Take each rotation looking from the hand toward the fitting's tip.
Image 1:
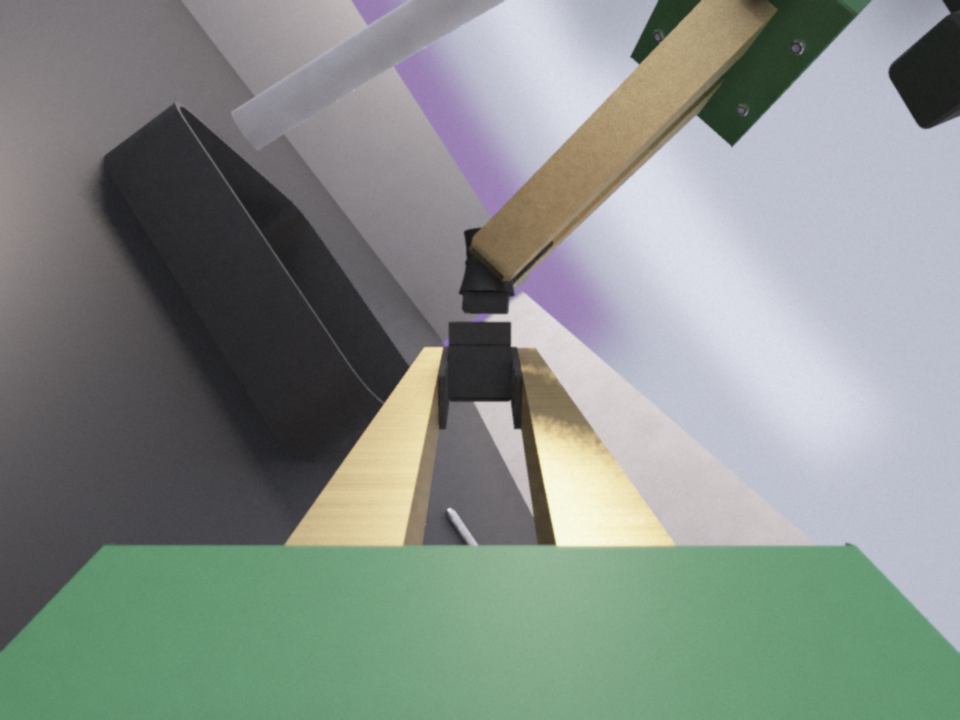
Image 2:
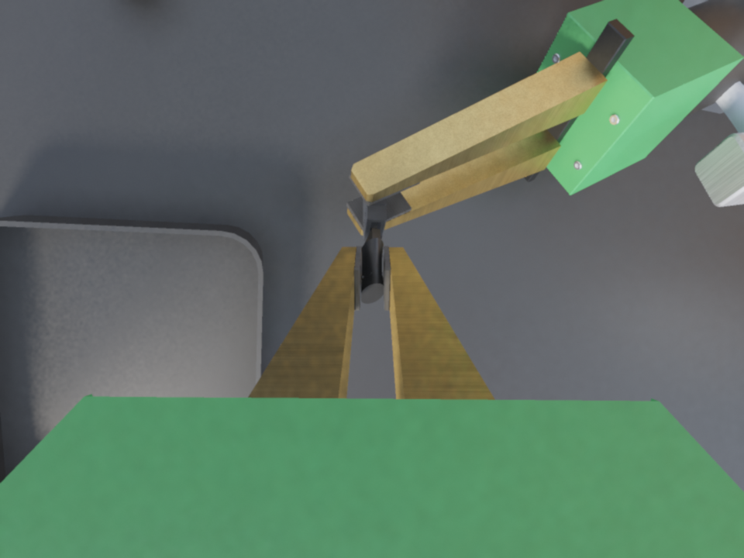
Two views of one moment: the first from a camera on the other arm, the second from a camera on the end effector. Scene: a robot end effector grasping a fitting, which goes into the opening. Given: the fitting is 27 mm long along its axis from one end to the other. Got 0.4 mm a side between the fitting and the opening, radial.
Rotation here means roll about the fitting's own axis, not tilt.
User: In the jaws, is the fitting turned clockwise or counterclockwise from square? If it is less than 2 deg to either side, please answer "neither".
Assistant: Clockwise
